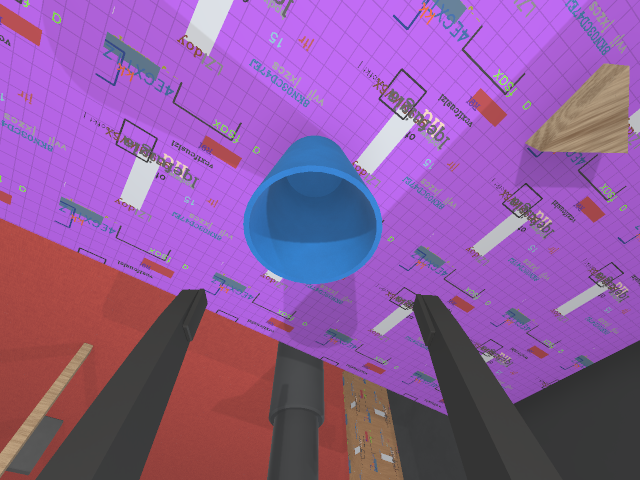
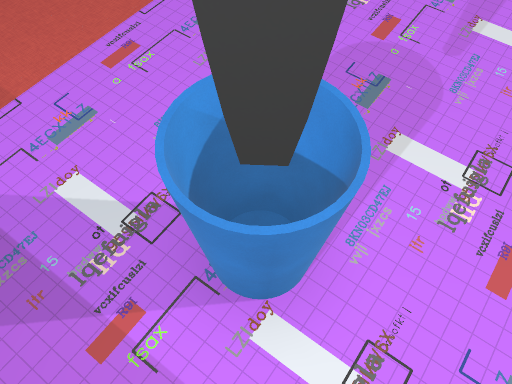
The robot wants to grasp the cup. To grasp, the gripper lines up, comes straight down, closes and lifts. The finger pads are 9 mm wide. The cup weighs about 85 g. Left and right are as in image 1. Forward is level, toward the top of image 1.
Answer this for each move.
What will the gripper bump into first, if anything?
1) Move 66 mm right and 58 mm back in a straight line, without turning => Nothing
